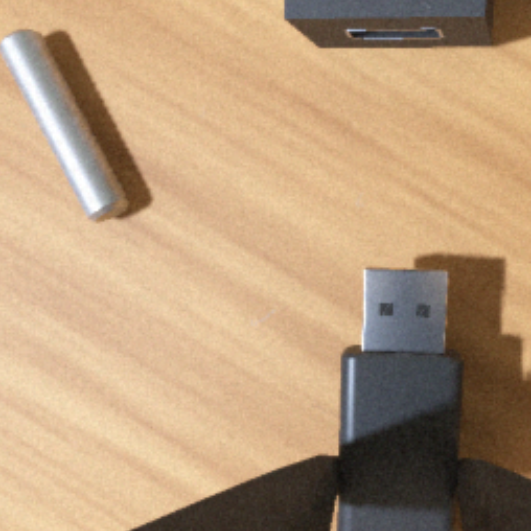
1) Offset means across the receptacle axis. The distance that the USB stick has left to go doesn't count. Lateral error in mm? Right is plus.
2.5 mm

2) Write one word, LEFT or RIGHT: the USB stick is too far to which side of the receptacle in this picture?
RIGHT
